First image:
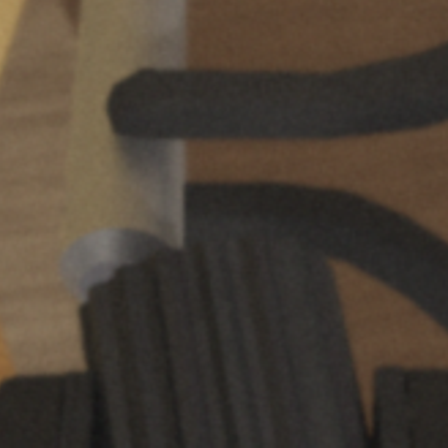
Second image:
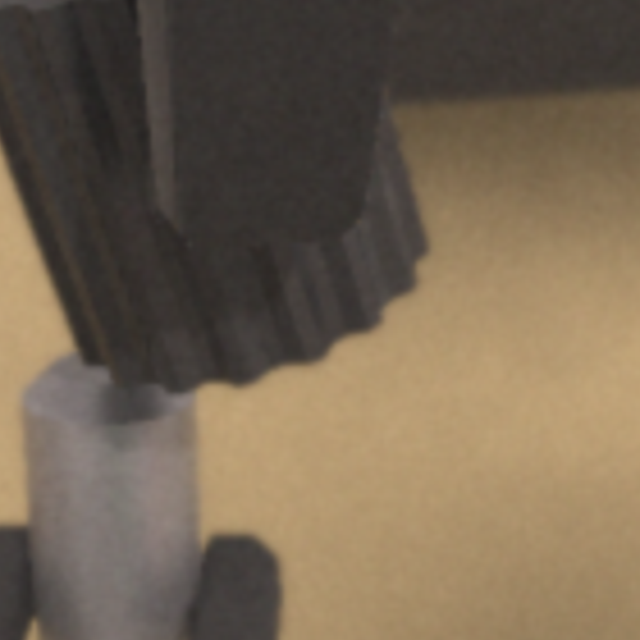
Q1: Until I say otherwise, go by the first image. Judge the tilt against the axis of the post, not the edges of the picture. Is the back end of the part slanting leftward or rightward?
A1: It slants rightward.

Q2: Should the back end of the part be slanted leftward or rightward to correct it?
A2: It should be slanted leftward.

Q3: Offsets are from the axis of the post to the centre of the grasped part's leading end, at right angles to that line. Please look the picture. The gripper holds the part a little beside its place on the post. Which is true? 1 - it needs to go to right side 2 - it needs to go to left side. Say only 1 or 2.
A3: 2

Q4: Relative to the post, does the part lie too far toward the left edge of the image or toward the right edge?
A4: It lies too far toward the right edge.

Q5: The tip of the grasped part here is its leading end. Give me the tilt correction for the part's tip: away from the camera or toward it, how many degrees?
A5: Away from the camera, 18°

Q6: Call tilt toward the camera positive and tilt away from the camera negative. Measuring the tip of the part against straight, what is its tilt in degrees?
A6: +18°

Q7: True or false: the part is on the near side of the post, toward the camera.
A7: True
